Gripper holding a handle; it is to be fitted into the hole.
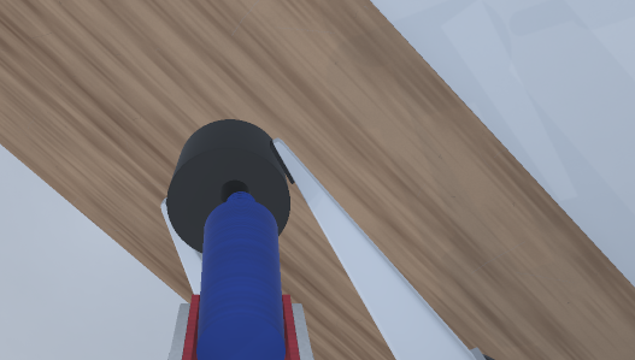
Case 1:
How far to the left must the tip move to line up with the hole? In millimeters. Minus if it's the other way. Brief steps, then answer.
Tip at (240, 204), hole at (234, 194)
Gap along the axis ≈ 11.2 mm
Pushed straight in, it lands at (240, 190)
Its miss has a component of 6.1 px to the right
Scale that way ≈ 2.89 px/mm
Offset = 6.1 / 2.89 = 2.1 mm
Answer: 2.1
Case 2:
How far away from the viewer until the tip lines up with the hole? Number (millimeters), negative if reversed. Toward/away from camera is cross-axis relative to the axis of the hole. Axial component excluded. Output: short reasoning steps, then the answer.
Tip at (240, 204), hole at (234, 194)
Gap along the axis ≈ 11.2 mm
Pushed straight in, it lands at (240, 190)
Its miss has a component of 4.0 px toward the viewer
Scale that way ≈ 2.63 px/mm
Offset = 4.0 / 2.63 = 1.5 mm
Answer: 1.5
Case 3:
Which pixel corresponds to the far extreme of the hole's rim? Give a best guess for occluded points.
(234, 207)
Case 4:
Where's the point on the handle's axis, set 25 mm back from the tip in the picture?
(240, 245)
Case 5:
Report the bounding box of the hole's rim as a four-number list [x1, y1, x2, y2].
[219, 180, 249, 207]
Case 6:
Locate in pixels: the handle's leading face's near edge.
(241, 191)
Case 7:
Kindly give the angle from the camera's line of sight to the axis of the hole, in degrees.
25°
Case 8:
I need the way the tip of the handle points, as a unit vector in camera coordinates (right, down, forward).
[0.00, -0.36, 0.93]
